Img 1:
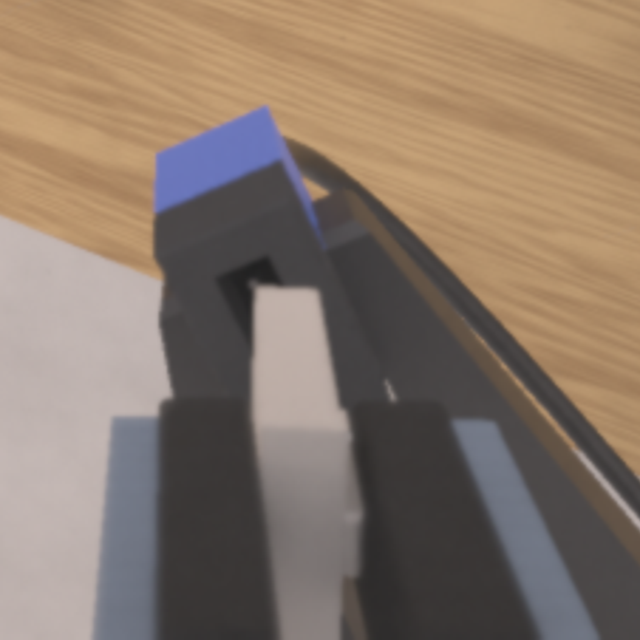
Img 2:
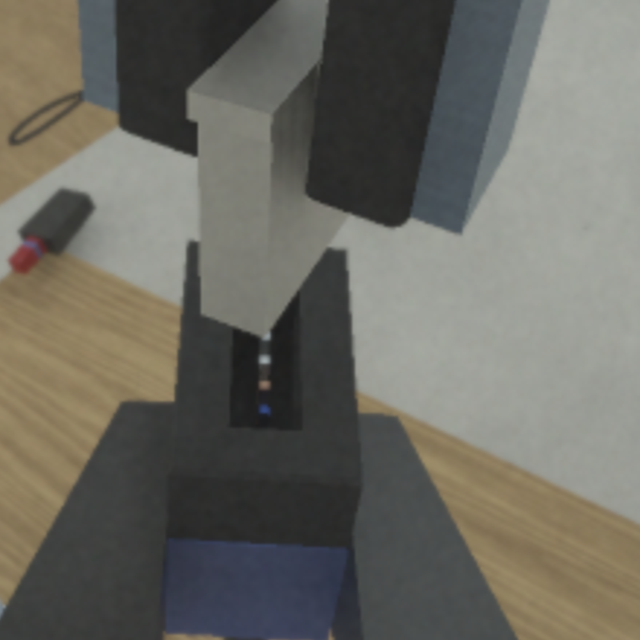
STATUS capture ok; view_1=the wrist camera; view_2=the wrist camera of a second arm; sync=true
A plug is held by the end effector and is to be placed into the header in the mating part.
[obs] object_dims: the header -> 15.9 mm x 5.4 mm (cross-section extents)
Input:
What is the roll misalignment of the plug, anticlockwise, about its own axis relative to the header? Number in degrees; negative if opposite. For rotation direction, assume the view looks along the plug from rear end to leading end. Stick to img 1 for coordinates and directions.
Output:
-26
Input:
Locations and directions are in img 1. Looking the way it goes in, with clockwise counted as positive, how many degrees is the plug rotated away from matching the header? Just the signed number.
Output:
+26
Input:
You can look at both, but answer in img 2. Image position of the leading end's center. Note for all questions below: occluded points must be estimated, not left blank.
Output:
(279,263)
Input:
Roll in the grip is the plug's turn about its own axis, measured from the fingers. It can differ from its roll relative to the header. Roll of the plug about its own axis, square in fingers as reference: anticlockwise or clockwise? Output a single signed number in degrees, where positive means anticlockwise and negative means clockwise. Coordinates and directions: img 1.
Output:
0
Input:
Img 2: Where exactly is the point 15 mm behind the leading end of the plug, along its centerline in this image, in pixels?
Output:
(288,91)
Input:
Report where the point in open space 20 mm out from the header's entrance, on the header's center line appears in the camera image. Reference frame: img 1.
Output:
(306,499)
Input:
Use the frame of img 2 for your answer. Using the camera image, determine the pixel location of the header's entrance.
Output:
(266,347)
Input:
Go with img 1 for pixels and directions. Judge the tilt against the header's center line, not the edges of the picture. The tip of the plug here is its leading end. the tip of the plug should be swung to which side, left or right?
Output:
left
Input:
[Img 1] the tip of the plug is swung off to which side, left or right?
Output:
right
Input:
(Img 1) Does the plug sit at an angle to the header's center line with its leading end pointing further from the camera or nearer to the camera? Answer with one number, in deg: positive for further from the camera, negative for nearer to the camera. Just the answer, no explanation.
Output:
2
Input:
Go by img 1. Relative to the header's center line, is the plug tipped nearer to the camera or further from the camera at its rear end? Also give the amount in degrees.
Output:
Nearer, 2 deg
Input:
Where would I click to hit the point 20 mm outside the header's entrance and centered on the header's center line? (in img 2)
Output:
(287,144)
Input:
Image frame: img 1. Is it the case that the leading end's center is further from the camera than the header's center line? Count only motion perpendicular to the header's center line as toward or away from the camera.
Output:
No
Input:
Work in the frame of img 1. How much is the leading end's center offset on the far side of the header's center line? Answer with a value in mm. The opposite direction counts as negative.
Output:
-2
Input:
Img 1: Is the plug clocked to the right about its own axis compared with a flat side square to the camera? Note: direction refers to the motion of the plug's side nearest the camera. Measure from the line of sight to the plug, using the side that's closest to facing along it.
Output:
Yes
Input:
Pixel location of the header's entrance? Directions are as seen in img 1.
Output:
(277,338)
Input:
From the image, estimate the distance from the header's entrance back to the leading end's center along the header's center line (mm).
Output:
8 mm
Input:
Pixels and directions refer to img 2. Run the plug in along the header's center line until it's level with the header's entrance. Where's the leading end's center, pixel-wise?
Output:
(272,332)
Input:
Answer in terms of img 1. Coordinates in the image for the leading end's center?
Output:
(283,372)
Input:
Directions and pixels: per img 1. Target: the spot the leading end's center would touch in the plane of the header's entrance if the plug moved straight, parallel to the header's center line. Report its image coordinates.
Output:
(274,321)
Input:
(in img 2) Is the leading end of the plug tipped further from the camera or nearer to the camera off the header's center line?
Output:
Nearer
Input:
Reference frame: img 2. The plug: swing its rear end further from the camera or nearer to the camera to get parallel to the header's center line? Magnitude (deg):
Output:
Nearer, 2 deg
